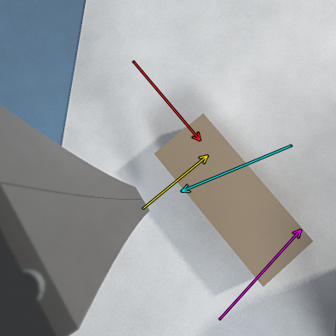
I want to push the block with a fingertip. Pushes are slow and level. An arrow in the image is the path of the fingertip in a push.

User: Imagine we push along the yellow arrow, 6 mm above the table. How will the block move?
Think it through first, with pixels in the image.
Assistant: The push goes from (143, 208) to (207, 156).
In the image, it goes mostly right.
The center of mass is at (231, 196).
The push's line passes above the center of mass.
Pushing right, above the center of mass, turns it clockwise.
Answer: It slides, and turns clockwise by about 25° (seen from above).
